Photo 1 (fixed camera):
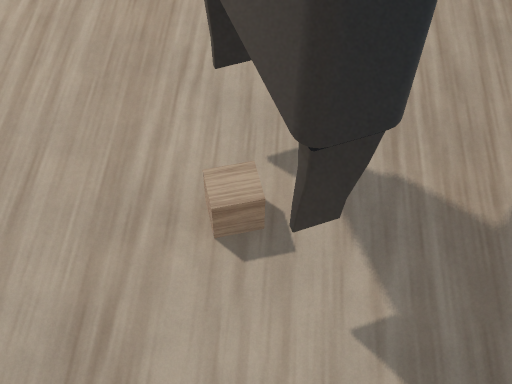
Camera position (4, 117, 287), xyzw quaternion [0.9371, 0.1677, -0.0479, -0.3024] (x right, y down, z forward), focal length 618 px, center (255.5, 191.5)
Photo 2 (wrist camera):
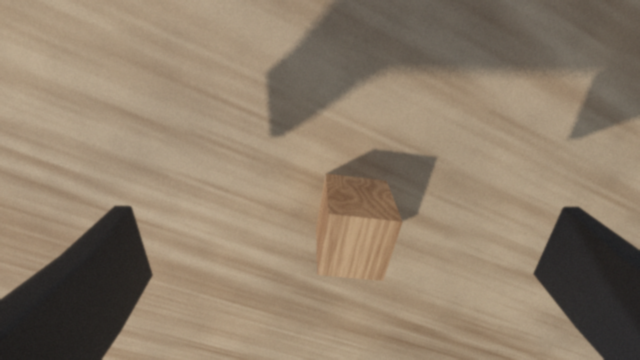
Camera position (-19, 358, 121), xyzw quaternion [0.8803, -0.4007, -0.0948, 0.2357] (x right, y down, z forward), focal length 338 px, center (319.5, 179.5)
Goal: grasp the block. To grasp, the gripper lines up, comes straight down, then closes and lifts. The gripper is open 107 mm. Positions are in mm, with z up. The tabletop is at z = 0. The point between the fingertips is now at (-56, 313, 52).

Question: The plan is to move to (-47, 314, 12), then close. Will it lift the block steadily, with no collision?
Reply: No
